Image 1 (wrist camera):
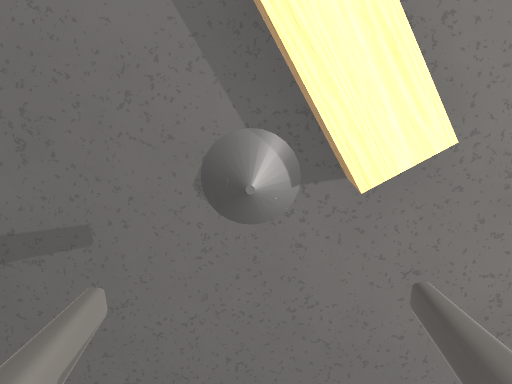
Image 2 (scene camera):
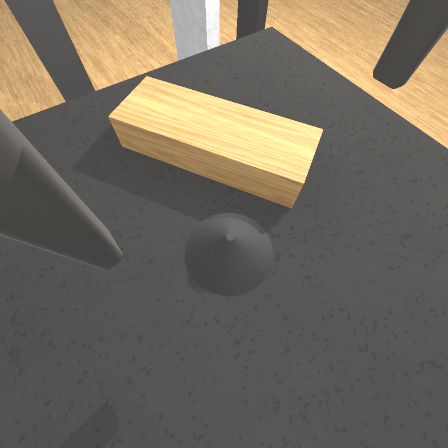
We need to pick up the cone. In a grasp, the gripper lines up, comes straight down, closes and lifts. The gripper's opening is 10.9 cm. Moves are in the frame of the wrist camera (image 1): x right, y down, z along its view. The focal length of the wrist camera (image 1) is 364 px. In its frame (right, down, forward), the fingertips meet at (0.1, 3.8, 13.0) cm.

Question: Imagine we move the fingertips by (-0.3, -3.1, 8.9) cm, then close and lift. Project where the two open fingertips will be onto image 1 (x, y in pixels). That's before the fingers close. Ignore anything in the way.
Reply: (161, 205) and (342, 202)

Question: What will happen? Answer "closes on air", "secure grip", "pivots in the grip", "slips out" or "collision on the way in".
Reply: slips out
